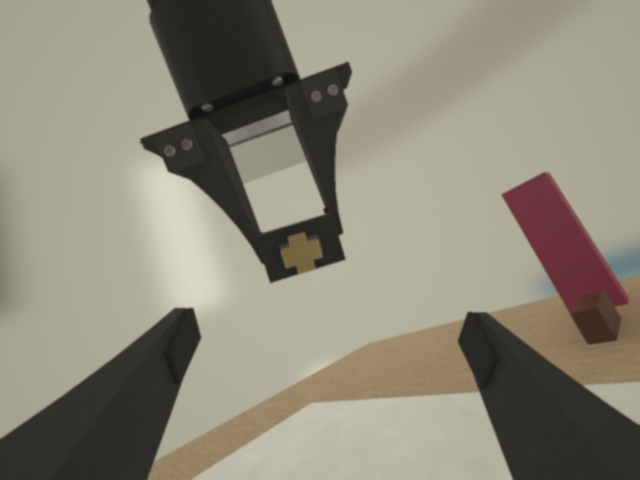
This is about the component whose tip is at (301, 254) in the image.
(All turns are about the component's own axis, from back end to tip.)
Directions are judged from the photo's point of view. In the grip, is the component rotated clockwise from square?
Yes
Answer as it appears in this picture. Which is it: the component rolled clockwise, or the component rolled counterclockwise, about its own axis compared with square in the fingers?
Clockwise
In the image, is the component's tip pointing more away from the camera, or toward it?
Toward
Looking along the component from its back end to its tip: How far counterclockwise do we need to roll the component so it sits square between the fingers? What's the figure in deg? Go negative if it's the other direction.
-4
